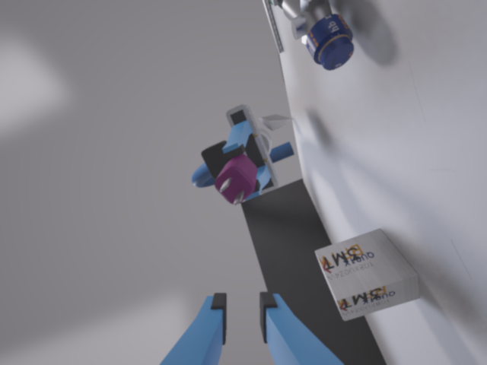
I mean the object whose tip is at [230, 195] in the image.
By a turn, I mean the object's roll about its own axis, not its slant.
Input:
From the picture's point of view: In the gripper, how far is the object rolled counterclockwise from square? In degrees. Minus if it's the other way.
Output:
+19
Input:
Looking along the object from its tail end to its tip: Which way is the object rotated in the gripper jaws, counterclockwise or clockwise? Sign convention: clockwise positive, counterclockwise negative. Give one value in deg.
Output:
+19
